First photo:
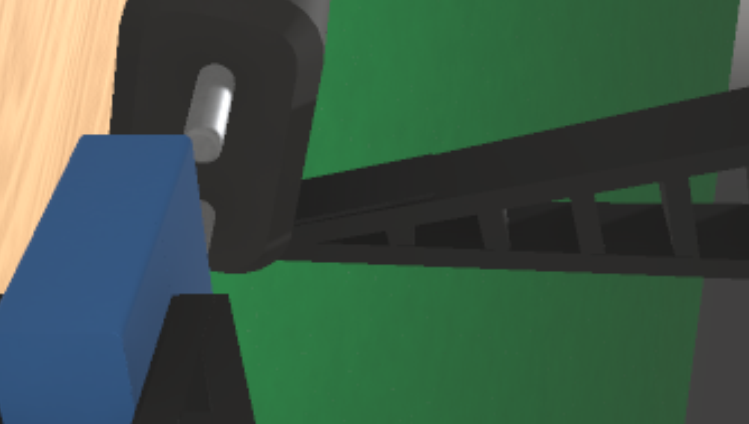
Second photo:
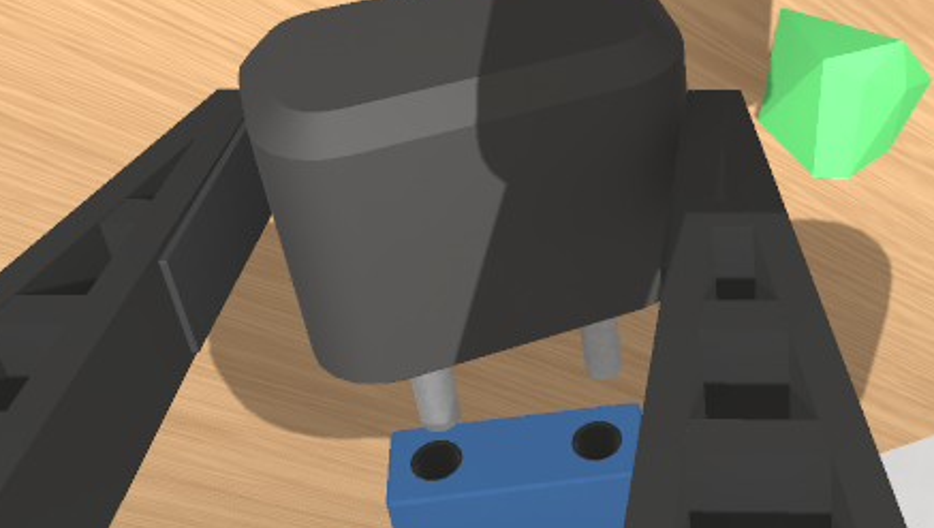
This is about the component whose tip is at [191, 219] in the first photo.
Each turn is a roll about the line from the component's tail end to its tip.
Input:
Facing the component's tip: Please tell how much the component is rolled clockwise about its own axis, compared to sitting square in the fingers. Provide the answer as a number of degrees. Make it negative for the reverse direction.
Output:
25
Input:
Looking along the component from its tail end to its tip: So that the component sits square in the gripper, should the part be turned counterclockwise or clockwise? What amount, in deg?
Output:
Clockwise, 25 degrees
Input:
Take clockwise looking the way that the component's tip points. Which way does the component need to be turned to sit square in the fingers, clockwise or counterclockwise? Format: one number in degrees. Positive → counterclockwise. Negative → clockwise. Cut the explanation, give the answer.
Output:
-25
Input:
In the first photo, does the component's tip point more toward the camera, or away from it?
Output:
Toward
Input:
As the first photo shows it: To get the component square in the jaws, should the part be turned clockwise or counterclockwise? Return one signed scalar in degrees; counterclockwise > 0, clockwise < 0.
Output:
25
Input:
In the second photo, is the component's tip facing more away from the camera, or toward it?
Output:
Away
